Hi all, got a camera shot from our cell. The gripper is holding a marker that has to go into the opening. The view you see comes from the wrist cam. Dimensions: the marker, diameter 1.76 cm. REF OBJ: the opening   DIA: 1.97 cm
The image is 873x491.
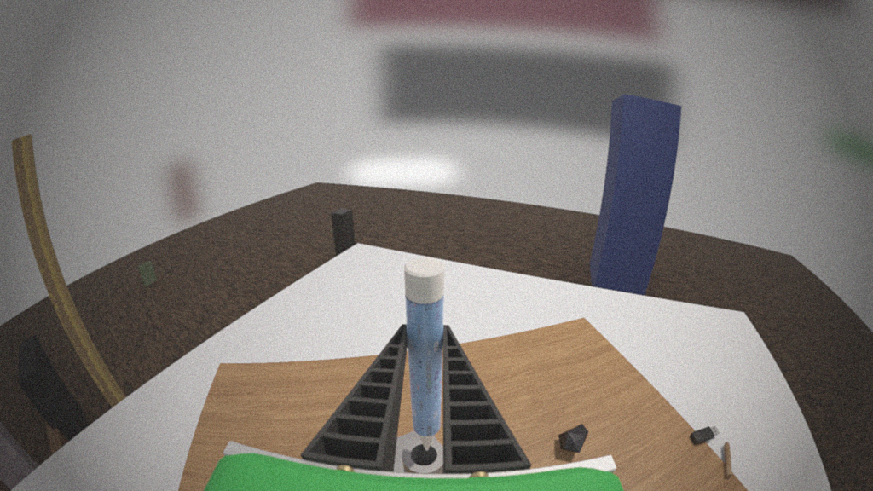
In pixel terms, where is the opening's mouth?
(423, 454)
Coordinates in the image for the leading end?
(426, 449)
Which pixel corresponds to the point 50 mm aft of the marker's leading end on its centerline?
(426, 409)
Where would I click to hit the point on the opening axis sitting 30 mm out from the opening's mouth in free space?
(422, 434)
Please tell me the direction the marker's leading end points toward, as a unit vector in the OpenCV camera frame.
[-0.01, 0.92, 0.39]
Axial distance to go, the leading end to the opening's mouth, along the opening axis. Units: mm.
8.3 mm
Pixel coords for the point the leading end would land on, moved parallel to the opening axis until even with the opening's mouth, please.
(427, 454)
